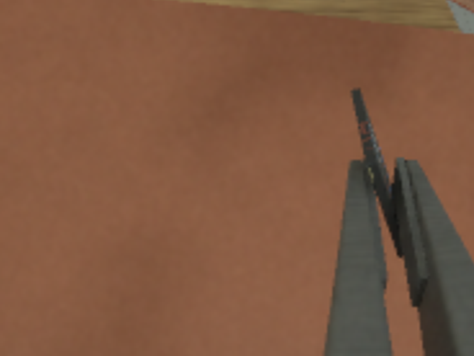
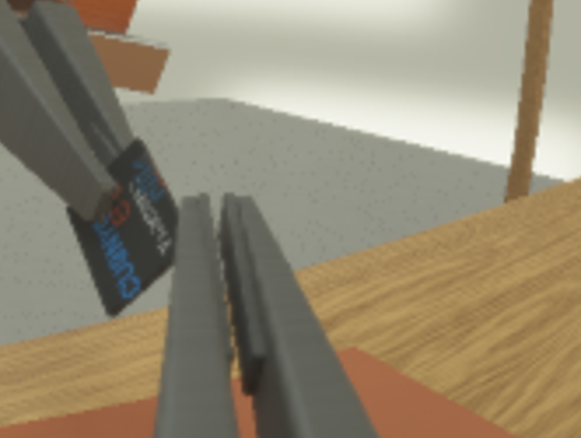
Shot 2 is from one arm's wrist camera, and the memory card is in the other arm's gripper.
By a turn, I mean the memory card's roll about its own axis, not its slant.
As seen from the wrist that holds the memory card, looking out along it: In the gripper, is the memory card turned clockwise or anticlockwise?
anticlockwise
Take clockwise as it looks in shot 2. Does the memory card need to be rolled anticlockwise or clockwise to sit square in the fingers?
anticlockwise
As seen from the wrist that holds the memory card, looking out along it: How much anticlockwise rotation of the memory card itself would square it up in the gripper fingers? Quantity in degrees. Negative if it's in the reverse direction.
-20
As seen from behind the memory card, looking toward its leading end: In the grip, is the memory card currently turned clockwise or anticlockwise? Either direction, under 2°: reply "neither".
anticlockwise
